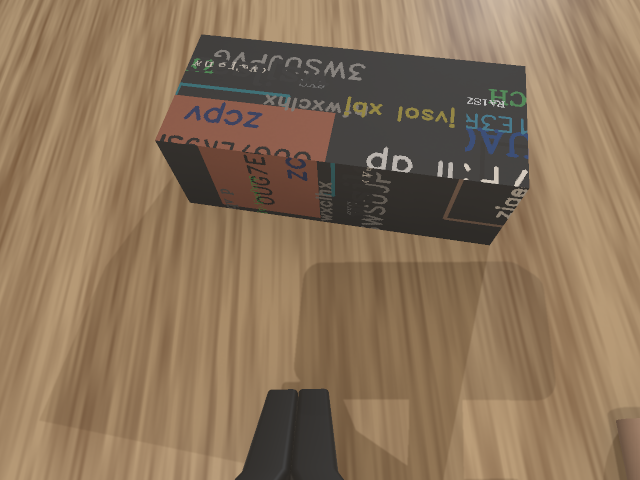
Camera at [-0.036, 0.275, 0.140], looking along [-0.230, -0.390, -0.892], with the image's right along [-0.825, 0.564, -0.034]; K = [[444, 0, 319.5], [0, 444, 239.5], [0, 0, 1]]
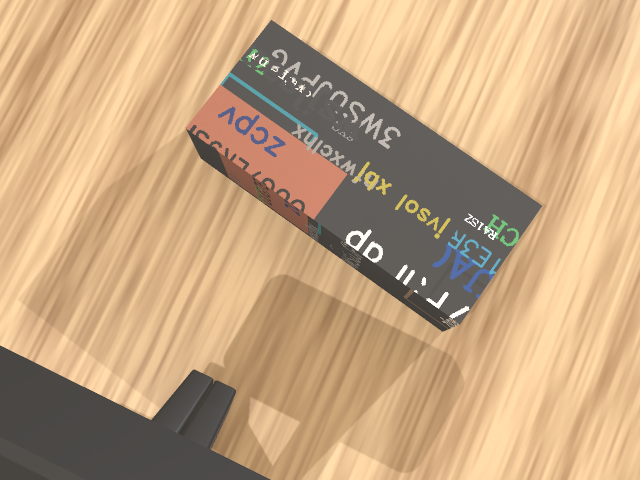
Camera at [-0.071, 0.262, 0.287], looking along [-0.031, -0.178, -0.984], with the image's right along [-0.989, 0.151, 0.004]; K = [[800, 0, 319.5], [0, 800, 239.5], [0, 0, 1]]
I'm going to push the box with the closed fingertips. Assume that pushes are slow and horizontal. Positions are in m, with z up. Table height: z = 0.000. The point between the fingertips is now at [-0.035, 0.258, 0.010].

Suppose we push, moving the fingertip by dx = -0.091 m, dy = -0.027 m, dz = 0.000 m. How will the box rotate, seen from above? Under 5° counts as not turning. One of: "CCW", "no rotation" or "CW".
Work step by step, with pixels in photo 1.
The push goes from [299, 409] to [476, 180].
In photo 1, it goes mostly up.
The center of mass is at [345, 139]. Projected to the push's height, it's at [344, 152].
The push's line passes right of the center of mass.
Pushing up, right of the center of mass, turns it counterclockwise.
Answer: CCW

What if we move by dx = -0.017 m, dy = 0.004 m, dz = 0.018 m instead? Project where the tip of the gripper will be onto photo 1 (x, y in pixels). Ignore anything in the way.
[359, 372]
